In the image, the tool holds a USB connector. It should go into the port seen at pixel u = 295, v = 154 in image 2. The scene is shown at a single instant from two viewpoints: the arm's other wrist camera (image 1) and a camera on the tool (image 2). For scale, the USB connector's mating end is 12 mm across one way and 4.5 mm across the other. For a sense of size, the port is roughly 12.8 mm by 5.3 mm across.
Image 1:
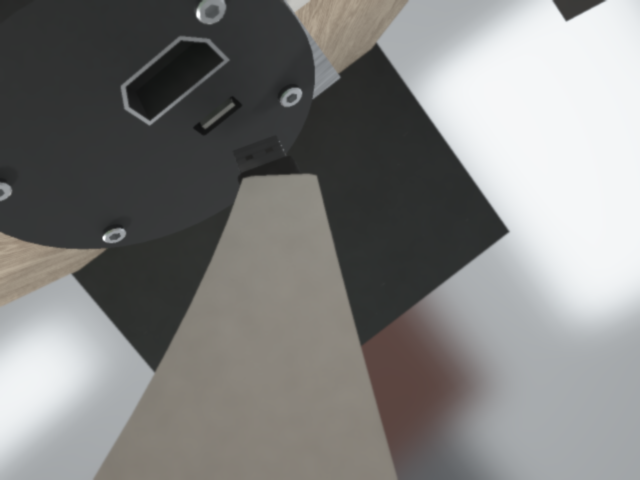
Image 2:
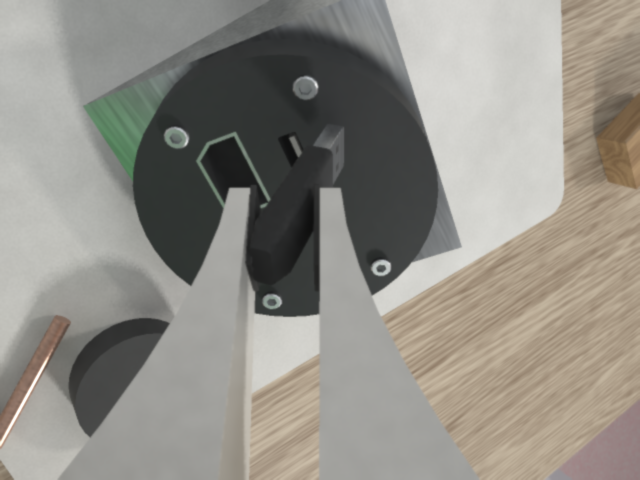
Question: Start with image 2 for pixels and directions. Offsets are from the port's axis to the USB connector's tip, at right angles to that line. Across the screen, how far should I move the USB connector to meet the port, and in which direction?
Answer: 11 mm to the left
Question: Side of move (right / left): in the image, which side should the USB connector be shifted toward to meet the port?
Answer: Left
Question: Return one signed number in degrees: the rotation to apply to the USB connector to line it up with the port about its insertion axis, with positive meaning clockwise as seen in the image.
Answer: -21
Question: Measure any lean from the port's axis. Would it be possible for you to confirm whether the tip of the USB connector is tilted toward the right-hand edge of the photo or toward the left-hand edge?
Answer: It is tilted toward the right-hand edge.
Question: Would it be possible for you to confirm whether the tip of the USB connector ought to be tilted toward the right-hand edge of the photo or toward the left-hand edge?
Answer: It ought to be tilted toward the left-hand edge.
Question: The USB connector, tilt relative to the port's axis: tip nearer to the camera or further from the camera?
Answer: nearer
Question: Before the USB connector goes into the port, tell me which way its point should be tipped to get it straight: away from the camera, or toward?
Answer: Away
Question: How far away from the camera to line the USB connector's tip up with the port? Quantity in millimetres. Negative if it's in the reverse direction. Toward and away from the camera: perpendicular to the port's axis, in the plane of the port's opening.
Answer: +6
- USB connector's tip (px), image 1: [256, 149]
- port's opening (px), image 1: [217, 116]
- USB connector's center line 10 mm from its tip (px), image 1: [265, 170]
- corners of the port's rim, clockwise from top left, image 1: [191, 127], [232, 95], [243, 105], [204, 136]
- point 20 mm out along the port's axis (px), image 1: [251, 176]
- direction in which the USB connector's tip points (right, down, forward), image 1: [-0.31, -0.62, 0.72]
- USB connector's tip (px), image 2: [335, 145]
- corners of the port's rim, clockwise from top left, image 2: [277, 137], [295, 131], [313, 170], [295, 177]
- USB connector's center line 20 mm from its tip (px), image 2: [308, 189]
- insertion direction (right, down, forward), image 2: [-0.01, -0.57, 0.82]
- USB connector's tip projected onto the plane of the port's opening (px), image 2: [335, 134]
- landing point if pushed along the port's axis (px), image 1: [247, 132]
